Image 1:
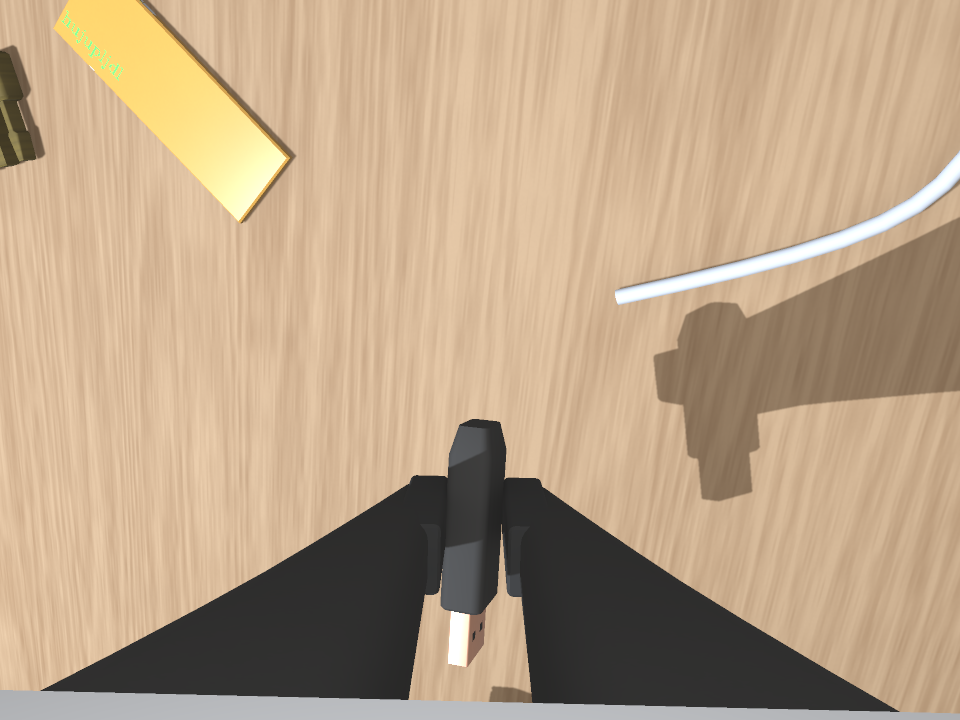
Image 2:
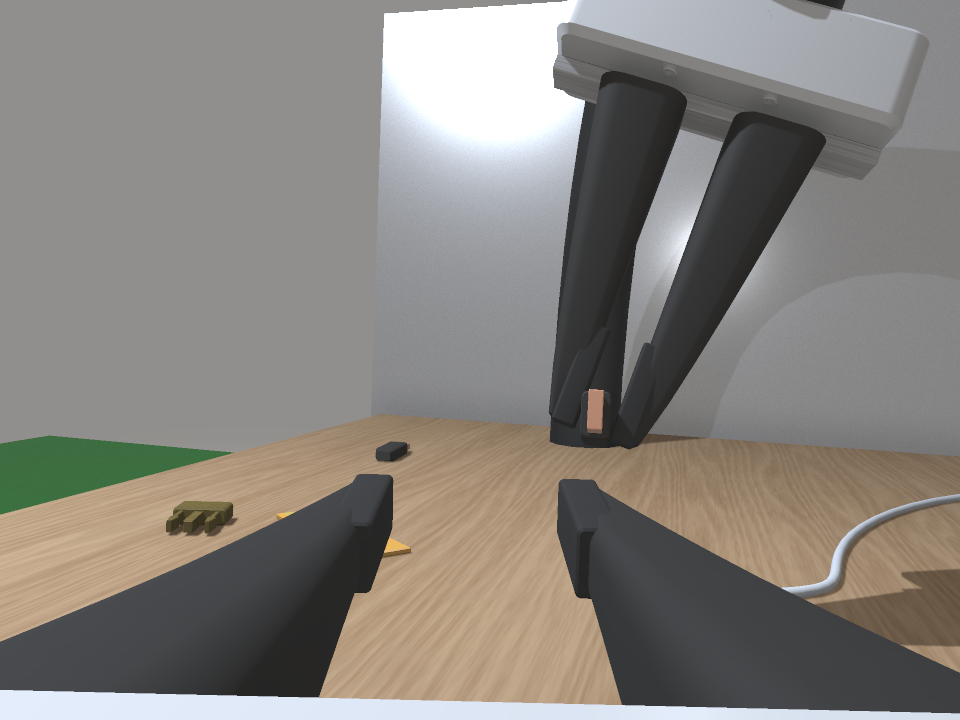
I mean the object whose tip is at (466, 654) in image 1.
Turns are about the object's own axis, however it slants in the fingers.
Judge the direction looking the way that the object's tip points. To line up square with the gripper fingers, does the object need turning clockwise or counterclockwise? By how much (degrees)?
Counterclockwise, 17 deg

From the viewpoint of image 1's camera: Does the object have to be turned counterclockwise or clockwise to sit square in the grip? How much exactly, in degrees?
Counterclockwise, 17 deg

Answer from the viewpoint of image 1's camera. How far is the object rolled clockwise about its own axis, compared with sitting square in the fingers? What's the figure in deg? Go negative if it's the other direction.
17
